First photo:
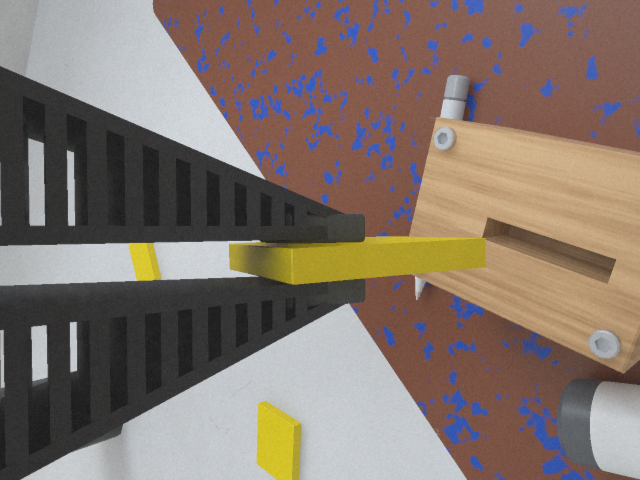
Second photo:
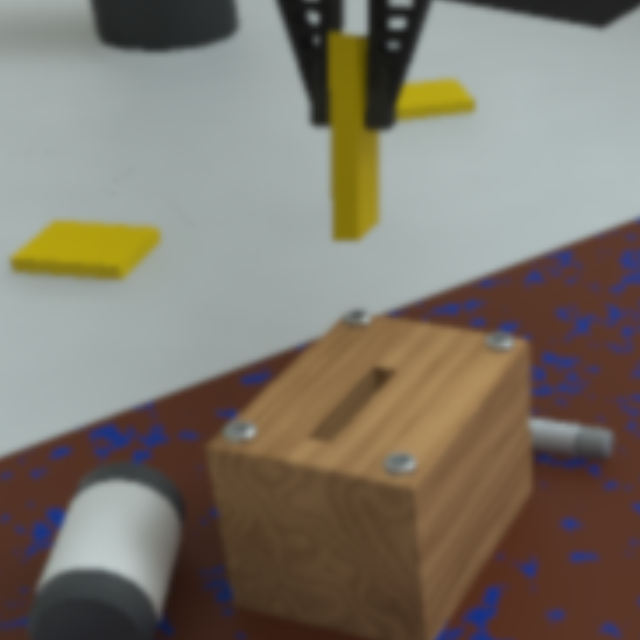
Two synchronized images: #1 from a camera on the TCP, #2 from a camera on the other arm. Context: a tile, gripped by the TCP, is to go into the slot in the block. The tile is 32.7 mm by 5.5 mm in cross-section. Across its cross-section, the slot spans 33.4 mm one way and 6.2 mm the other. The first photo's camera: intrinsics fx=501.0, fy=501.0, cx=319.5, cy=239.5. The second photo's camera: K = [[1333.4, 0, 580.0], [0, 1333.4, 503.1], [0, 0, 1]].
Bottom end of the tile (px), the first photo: (429,249)
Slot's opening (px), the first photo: (542,247)
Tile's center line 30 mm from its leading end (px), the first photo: (304,257)
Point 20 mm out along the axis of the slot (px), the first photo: (506,256)
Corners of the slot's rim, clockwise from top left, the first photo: (487,217), (616,259), (607,284), (481,238)
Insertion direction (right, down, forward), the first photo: [0.72, -0.09, 0.68]
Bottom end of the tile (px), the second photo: (357,231)
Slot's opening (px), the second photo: (353,402)
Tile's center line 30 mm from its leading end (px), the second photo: (356,84)
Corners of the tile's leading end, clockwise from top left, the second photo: (332,241), (355,221), (380,222), (359,242)
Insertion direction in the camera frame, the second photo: [0.00, 0.82, 0.58]
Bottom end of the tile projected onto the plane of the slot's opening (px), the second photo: (372,384)
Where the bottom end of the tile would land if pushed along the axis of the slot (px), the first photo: (510,235)
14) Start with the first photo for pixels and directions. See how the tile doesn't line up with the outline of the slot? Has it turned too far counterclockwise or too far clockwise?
counterclockwise
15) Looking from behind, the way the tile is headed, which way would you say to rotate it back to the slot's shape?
Clockwise.
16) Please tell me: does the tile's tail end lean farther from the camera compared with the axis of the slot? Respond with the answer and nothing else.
Yes
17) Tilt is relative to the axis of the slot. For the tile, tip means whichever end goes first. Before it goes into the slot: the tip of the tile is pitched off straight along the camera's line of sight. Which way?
Toward the lens
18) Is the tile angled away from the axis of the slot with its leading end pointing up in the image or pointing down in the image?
Down
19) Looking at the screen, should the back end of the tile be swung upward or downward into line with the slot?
downward
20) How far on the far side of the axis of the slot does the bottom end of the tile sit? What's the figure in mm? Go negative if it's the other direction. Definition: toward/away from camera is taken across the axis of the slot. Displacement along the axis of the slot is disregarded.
8
